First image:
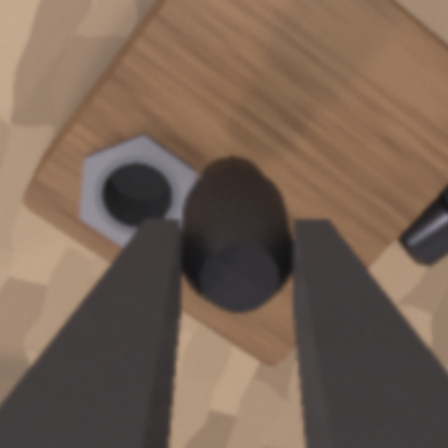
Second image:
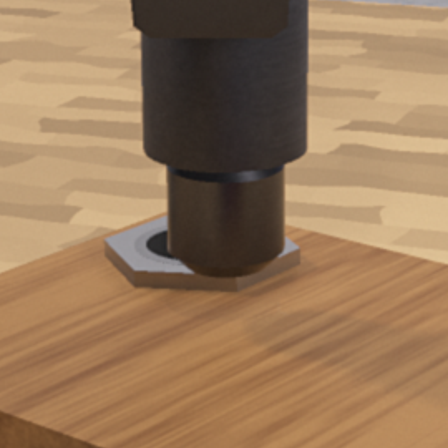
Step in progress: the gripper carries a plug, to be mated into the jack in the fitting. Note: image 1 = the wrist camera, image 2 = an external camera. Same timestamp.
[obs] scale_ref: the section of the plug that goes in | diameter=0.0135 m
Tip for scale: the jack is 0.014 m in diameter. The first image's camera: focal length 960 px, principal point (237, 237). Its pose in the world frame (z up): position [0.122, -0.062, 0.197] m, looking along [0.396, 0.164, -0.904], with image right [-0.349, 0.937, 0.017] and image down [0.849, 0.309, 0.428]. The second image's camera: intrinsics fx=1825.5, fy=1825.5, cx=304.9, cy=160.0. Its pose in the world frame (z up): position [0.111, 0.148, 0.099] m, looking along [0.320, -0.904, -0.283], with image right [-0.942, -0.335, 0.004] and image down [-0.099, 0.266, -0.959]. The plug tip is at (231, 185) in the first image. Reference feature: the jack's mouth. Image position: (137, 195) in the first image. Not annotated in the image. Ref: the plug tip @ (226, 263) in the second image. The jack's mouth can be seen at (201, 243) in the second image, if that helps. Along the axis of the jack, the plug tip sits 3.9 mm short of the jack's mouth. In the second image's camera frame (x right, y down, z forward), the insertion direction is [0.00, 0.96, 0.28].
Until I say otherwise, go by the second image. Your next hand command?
Move the plug 0.30 cm left and 1.85 cm away from the camera. Then slide it straight in.
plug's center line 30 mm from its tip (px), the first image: (237, 255)
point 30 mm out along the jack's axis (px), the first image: (123, 265)
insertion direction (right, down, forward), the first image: [-0.02, -0.43, 0.90]
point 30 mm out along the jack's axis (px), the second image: (198, 8)
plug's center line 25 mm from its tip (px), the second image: (224, 52)
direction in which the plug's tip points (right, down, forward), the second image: [0.00, 0.95, 0.30]
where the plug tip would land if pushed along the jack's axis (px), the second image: (226, 295)
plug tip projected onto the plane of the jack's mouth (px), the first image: (231, 177)
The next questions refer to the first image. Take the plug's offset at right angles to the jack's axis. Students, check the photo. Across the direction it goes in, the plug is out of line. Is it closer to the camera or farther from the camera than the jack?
Closer
